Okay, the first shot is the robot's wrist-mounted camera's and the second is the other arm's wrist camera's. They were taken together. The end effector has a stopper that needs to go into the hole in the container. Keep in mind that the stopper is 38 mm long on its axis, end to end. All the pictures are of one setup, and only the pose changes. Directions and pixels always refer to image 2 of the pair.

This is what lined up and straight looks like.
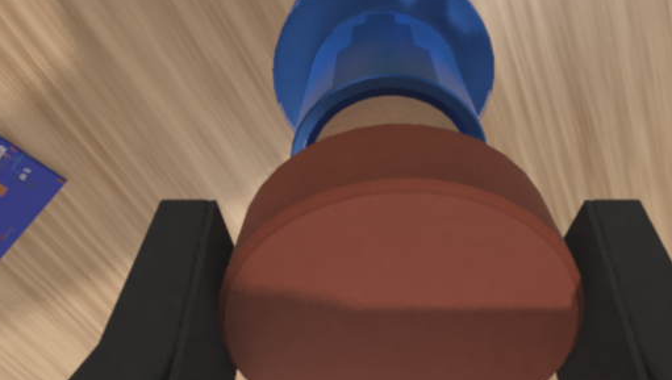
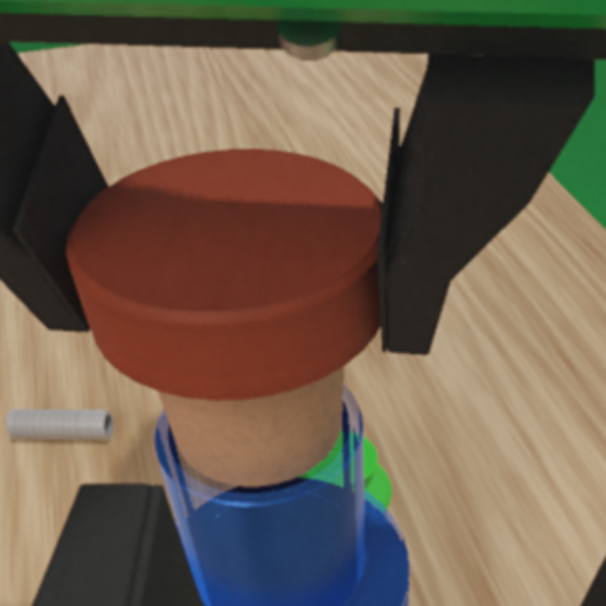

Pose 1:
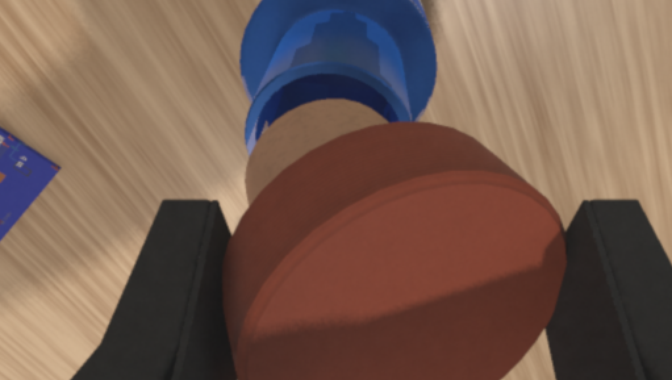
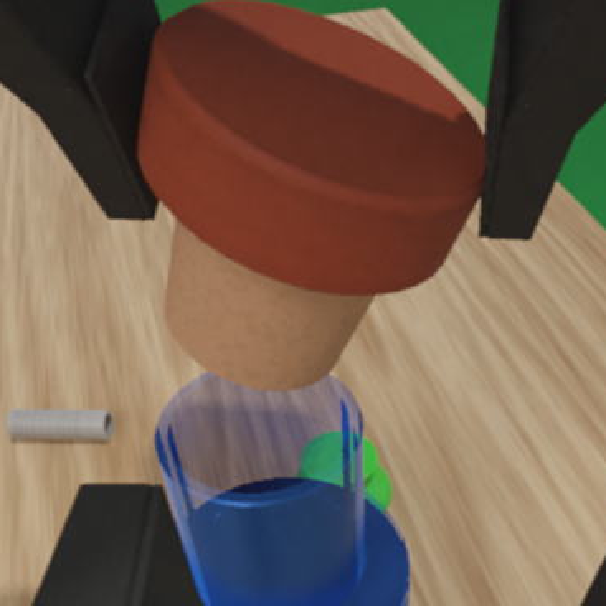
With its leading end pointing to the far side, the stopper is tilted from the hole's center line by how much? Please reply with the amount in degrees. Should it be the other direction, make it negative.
7

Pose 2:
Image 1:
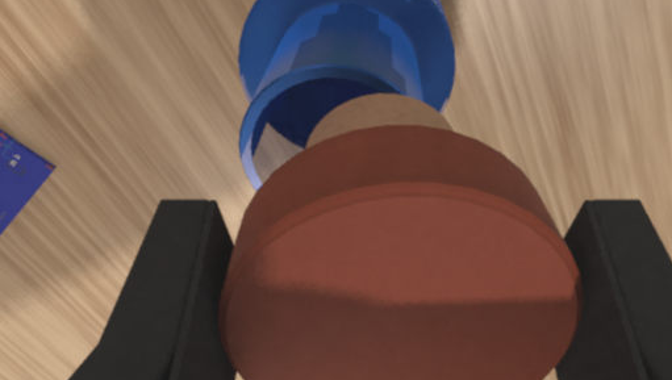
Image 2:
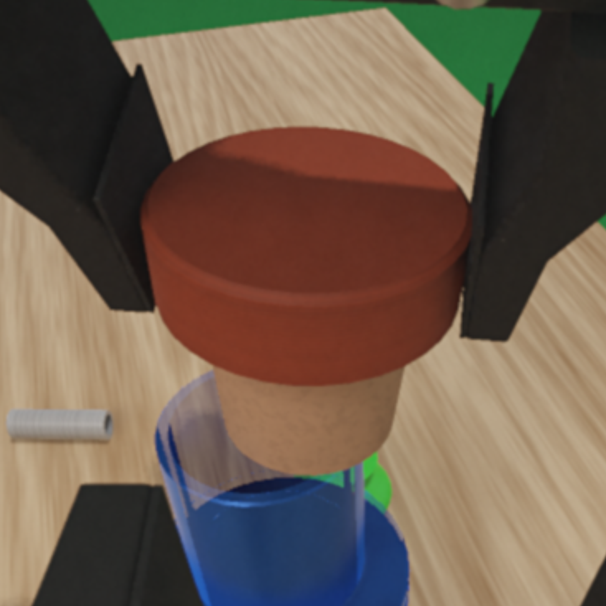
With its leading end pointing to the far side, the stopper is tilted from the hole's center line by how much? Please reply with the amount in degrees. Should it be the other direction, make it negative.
1

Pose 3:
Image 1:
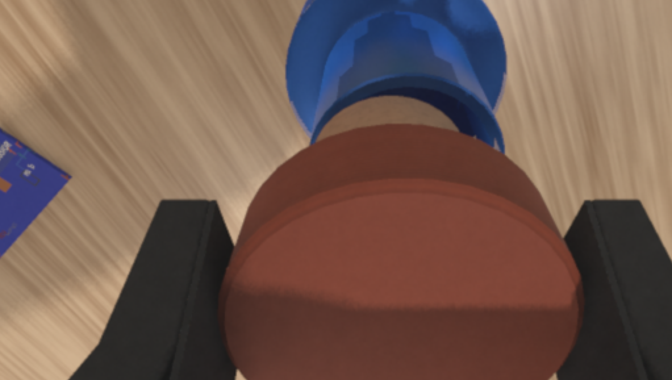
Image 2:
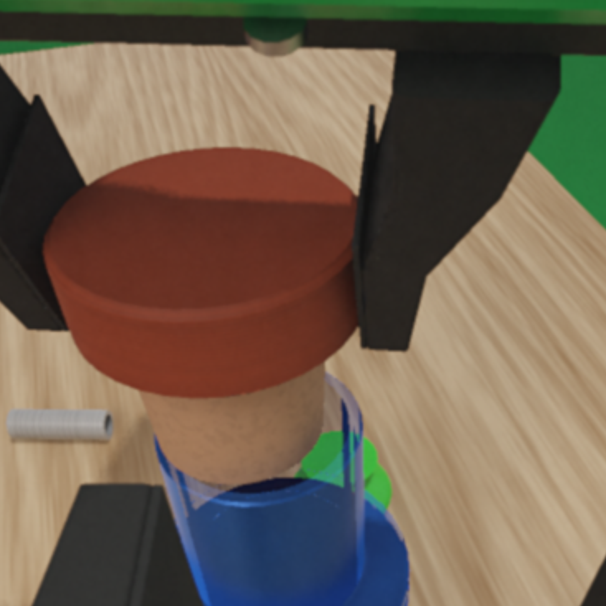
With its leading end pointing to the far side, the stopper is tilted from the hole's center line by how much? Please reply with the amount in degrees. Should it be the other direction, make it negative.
0
